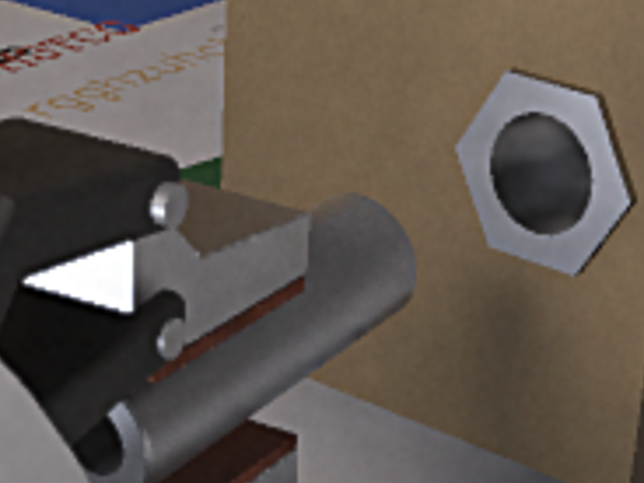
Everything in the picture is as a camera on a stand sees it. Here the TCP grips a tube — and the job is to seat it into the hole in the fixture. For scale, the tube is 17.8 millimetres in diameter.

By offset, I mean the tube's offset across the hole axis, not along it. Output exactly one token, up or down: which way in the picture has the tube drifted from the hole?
down

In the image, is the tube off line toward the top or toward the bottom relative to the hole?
Toward the bottom

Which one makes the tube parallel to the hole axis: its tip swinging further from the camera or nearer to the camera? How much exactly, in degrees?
1 deg nearer

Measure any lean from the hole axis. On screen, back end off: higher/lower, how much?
Lower, 7°

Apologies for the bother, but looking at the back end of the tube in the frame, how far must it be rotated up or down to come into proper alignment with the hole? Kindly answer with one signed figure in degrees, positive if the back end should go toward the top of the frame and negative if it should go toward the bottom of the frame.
+7°
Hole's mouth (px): (540, 174)
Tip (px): (361, 255)
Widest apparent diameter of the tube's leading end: 134 px
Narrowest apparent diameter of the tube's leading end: 98 px
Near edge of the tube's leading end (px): (408, 236)
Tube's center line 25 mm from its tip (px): (249, 331)
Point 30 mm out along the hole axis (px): (415, 226)
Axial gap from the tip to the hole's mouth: 4.1 cm
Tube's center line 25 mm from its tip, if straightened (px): (236, 307)
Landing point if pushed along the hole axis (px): (537, 182)
